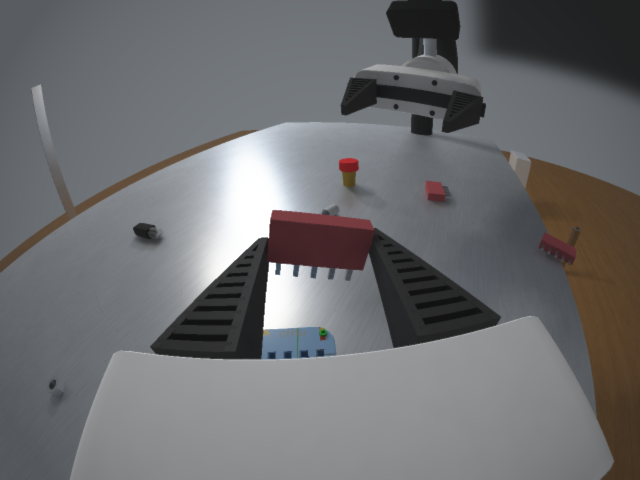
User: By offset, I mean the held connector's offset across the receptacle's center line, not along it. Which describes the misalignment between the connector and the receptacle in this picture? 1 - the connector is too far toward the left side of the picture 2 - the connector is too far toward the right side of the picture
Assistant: 2
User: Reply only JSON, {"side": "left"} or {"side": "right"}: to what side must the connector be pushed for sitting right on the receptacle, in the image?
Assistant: {"side": "left"}
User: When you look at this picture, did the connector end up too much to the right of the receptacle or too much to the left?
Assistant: right
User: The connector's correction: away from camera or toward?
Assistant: Toward the camera.
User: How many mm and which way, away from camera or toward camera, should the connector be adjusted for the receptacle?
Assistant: 18 mm toward the camera.
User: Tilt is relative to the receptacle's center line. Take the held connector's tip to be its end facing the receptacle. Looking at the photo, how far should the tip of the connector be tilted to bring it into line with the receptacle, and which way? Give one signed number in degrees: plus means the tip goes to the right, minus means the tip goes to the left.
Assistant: 12°
